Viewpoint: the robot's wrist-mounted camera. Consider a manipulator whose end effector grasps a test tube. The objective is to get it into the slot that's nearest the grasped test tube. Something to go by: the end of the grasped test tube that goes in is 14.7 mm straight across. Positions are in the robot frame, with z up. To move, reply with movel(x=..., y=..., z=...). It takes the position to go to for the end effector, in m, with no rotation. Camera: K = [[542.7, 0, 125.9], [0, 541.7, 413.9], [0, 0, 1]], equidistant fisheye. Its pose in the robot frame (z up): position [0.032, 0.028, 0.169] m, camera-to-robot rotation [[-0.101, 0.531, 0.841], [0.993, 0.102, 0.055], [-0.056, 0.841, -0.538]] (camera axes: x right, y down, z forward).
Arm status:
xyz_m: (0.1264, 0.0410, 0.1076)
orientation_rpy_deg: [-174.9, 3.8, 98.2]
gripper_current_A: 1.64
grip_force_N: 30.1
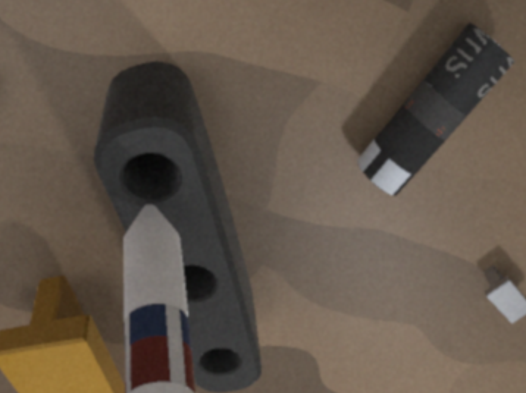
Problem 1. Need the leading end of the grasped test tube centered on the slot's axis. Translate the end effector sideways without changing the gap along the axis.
movel(x=0.1169, y=0.0400, z=0.1076)
